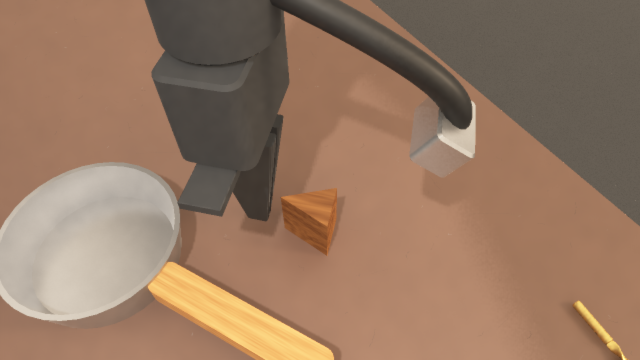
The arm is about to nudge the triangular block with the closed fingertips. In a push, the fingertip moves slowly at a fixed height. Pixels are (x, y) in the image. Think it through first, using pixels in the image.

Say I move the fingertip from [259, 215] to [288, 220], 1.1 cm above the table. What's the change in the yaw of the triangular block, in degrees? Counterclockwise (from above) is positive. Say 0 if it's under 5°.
Center of mass: [315, 219]
The line of the push goes through the center of mass.
That leaves almost no lever to turn it.
Answer: 0
